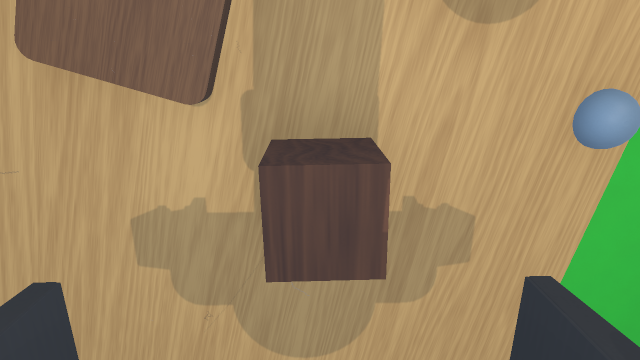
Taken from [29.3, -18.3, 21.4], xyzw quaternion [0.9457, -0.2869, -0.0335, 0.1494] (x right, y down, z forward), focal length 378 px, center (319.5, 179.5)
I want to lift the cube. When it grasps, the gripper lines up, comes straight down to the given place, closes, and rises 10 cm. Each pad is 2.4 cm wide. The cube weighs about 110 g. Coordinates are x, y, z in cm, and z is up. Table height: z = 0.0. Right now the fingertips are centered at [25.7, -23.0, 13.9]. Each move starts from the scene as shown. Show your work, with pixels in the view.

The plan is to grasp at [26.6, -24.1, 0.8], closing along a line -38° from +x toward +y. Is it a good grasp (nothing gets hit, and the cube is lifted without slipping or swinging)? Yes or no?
Open fingertips: [237, 172] and [420, 183]
Their height above the table: 0.8 cm
Way in: clear.
The fingers overlap it by 4.9 cm from their tips.
Width at the pads: 5.7 cm
Once gripped, the pads press on it head-on.
Weight: about 110 g
Center of mass: [323, 203], 0.8 cm horizontally from the middle of where it's gripped
The pads can hold that.
Answer: Yes

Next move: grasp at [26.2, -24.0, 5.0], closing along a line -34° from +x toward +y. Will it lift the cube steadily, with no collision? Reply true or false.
Open fingertips: [212, 207] and [437, 206]
Their height above the table: 5.0 cm
Way in: clear.
The fingers overlap it by 0.7 cm from their tips.
Width at the pads: 5.7 cm
Once gripped, the pads press on it head-on.
Weight: about 110 g
Center of mass: [323, 203], 0.6 cm horizontally from the middle of where it's gripped
The pads can hold that.
Answer: true

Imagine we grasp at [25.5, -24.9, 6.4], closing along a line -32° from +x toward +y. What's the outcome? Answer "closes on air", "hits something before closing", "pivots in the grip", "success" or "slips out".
Open fingertips: [205, 246] and [444, 236]
Their height above the table: 6.4 cm
Way in: clear.
Between the pads: nothing. They close 0.7 cm short of it.
Answer: closes on air

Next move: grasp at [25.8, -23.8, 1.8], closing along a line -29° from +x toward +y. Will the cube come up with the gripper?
Open fingertips: [218, 192] and [410, 178]
Their height above the table: 1.8 cm
Way in: clear.
The fingers overlap it by 3.9 cm from their tips.
Width at the pads: 5.7 cm
Once gripped, the pads press on it head-on.
Weight: about 110 g
Center of mass: [323, 203], 0.7 cm horizontally from the middle of where it's gripped
The pads can hold that.
Answer: Yes
